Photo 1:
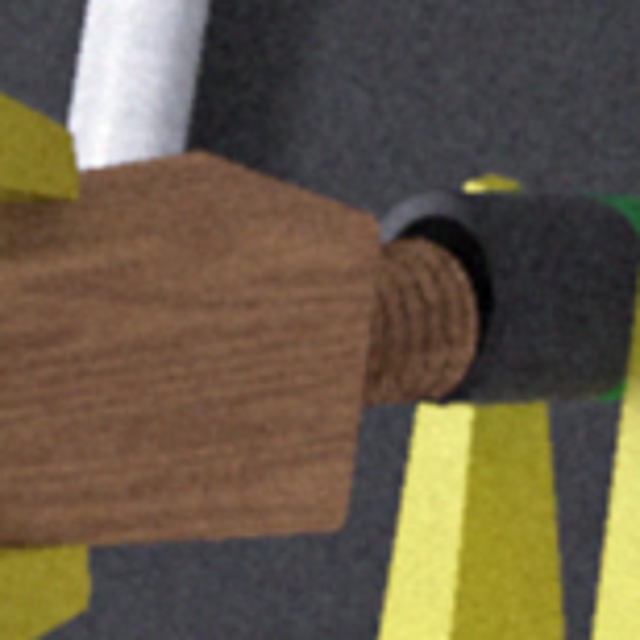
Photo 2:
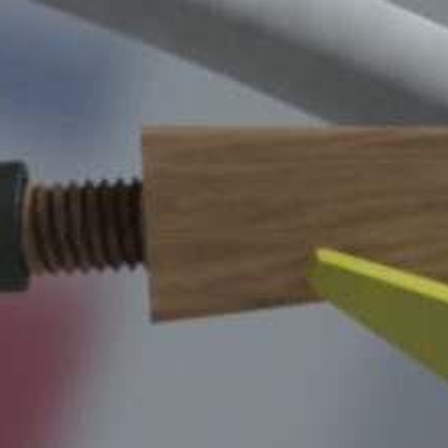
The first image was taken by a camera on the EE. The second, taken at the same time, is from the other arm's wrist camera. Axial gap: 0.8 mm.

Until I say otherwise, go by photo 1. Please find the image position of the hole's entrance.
[433, 297]
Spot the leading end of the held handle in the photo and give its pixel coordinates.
[426, 319]
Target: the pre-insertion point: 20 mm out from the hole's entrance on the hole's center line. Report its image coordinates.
[280, 297]
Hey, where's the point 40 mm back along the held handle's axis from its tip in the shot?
[84, 353]
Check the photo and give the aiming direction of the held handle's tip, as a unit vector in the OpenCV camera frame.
[0.82, -0.07, 0.56]
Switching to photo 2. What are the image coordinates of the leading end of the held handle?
[29, 229]
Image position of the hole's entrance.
[25, 226]
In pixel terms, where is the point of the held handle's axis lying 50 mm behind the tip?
[336, 211]
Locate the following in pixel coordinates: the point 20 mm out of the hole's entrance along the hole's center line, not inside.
[146, 224]
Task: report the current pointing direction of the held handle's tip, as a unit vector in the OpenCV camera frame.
[-0.97, 0.07, 0.23]
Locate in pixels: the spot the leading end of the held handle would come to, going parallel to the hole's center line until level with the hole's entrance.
[24, 229]
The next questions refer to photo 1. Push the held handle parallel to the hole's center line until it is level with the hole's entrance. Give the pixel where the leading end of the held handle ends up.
[432, 319]
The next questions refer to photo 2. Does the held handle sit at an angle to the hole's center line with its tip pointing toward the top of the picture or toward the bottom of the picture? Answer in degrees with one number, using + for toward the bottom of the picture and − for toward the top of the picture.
+2.0
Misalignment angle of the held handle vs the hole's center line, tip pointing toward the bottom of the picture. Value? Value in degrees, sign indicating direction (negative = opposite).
+2.0
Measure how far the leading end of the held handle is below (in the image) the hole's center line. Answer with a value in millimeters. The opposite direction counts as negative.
0
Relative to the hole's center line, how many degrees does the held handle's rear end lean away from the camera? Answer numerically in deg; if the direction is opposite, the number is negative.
-4.7
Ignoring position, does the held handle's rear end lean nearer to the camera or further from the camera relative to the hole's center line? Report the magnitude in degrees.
Nearer, 4.7°
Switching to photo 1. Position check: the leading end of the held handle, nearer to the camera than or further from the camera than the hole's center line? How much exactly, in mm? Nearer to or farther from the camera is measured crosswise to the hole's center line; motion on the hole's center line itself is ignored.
0 mm
